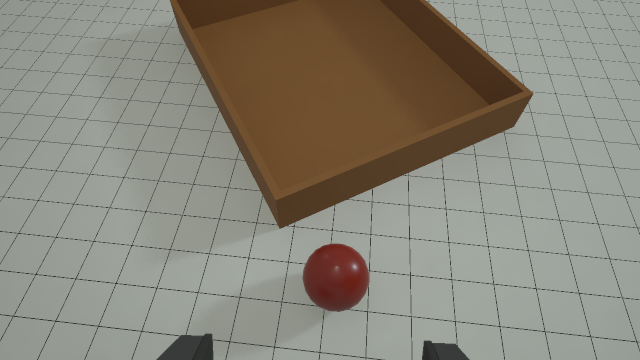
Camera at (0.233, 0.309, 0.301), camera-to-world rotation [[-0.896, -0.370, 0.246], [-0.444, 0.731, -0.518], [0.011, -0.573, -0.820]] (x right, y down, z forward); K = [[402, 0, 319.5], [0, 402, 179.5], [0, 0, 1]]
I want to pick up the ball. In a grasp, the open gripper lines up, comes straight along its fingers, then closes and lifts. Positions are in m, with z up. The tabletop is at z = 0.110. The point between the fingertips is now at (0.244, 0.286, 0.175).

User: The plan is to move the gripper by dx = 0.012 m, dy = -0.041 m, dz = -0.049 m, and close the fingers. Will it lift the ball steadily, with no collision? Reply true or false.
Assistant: true

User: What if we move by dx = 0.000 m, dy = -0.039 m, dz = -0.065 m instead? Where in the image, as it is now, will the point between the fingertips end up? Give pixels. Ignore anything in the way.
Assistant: (353, 304)
